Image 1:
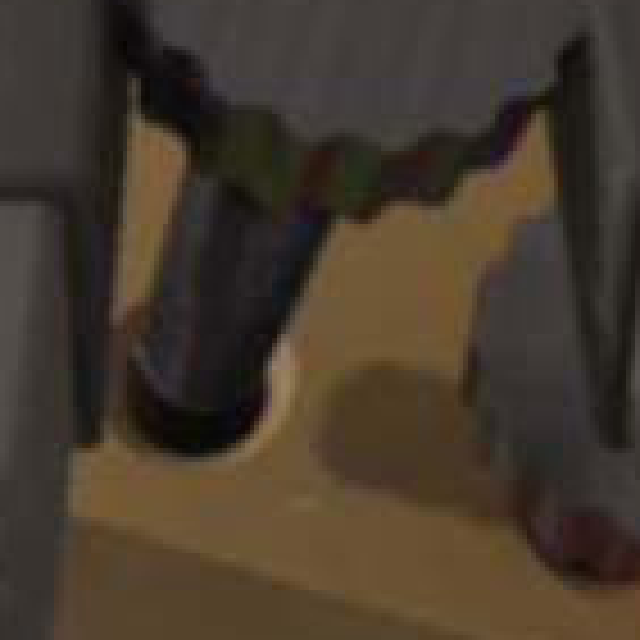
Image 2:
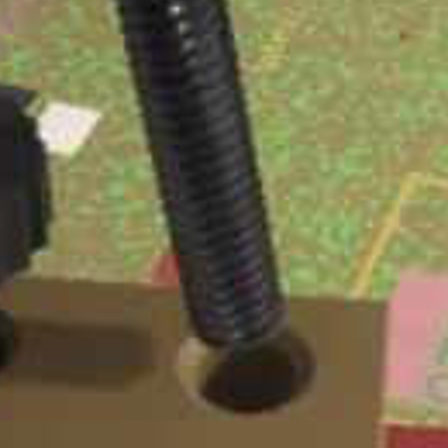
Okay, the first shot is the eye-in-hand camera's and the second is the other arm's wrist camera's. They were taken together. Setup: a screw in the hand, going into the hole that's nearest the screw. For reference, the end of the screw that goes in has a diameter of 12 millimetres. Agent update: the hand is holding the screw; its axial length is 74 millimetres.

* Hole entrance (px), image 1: (196, 374)
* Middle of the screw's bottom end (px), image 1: (203, 344)
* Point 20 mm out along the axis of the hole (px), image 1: (189, 271)
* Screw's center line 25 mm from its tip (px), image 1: (244, 235)
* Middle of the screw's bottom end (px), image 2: (239, 323)
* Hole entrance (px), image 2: (246, 365)
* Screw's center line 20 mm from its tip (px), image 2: (210, 189)
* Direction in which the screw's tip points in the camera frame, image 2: [0.12, 0.69, 0.71]
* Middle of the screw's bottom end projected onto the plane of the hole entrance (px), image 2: (239, 363)
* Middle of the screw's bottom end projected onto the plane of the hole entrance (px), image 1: (205, 378)

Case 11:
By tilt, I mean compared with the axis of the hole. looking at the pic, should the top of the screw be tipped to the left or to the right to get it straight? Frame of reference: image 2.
right

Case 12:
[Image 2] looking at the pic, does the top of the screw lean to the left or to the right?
left

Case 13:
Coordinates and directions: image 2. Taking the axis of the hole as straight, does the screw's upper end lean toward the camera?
No

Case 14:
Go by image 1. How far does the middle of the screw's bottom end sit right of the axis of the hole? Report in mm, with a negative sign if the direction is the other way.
0.8

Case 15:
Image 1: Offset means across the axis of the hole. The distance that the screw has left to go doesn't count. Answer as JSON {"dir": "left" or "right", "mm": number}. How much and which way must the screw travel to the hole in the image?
{"dir": "left", "mm": 0.8}

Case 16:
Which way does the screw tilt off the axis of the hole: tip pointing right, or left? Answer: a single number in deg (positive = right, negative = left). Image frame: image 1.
-8

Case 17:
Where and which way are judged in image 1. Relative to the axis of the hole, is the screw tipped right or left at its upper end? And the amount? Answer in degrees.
8° right
